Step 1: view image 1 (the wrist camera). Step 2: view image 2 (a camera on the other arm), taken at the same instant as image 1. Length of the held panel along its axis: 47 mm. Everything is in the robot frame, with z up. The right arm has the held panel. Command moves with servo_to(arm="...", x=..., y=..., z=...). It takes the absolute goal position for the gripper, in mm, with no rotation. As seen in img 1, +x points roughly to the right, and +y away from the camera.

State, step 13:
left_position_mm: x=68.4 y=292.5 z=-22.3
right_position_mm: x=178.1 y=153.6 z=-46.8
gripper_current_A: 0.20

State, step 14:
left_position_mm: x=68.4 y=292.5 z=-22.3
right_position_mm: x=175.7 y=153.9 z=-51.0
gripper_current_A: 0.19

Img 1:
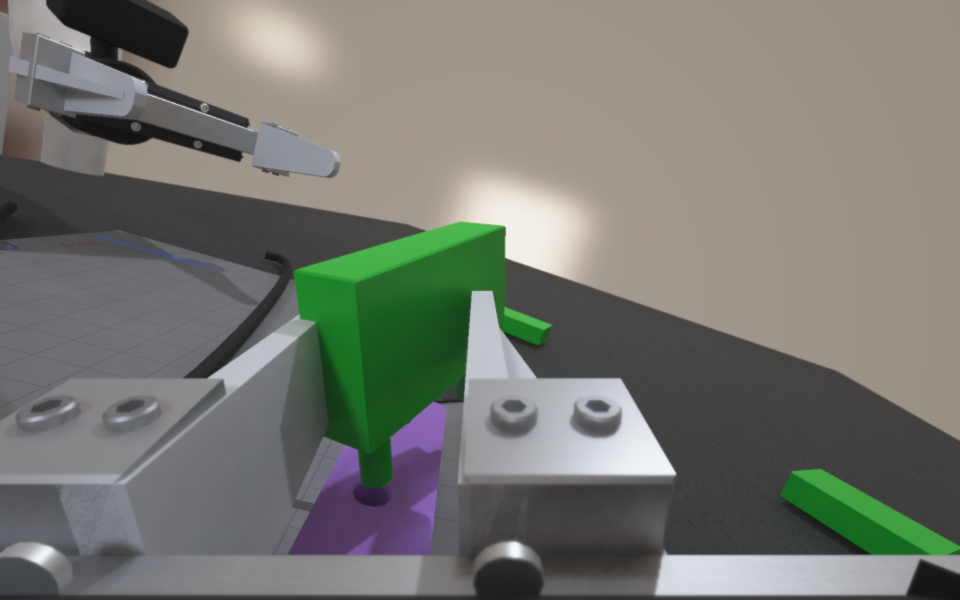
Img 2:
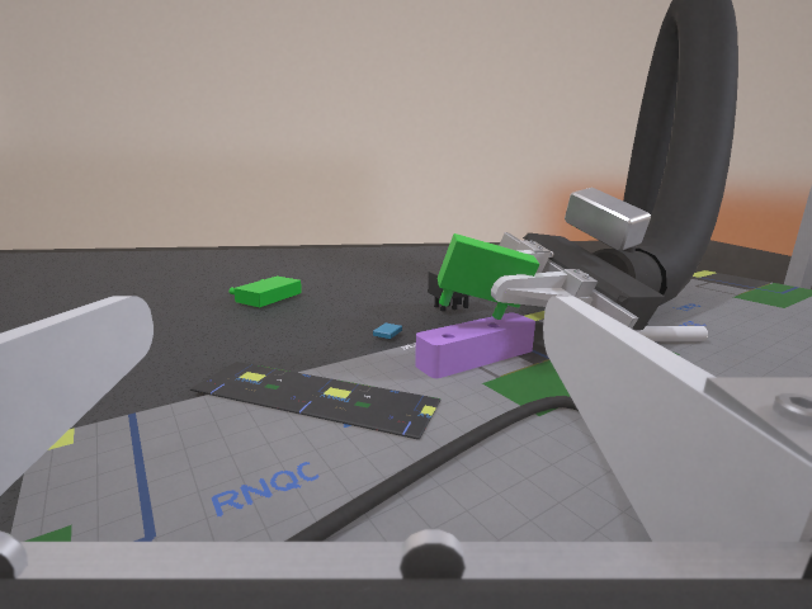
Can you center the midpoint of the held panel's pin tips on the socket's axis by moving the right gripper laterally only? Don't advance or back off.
servo_to(arm="right", x=167.0, y=158.9, z=-51.0)
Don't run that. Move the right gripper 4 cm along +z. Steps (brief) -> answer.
Now at x=175.7 y=153.9 z=-51.0
Move by x=0.0 y=0.0 z=40.0
x: 175.7 + 0.0 = 175.7
y: 153.9 + 0.0 = 153.9
z: -51.0 + 40.0 = -11.0
Final answer: servo_to(arm="right", x=175.7, y=153.9, z=-11.0)
